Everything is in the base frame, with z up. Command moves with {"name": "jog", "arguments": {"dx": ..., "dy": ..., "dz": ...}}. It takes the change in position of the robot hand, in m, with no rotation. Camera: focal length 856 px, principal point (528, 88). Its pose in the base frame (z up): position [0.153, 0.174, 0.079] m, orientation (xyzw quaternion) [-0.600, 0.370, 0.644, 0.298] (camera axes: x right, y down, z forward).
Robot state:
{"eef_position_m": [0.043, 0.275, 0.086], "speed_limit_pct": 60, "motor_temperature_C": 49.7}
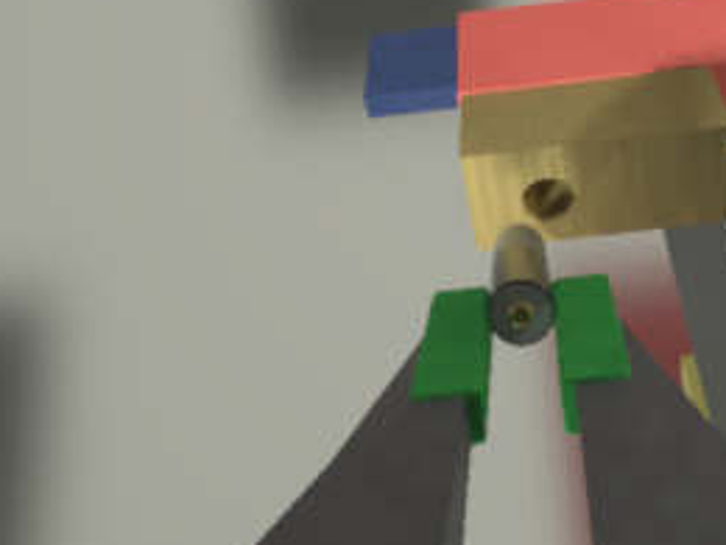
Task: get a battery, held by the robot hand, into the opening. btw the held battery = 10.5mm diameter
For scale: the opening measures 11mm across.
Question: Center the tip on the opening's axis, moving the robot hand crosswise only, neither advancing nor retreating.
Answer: {"name": "jog", "arguments": {"dx": 0.000, "dy": 0.000, "dz": -0.007}}
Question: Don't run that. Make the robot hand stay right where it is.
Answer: {"name": "jog", "arguments": {"dx": 0.000, "dy": 0.000, "dz": 0.000}}
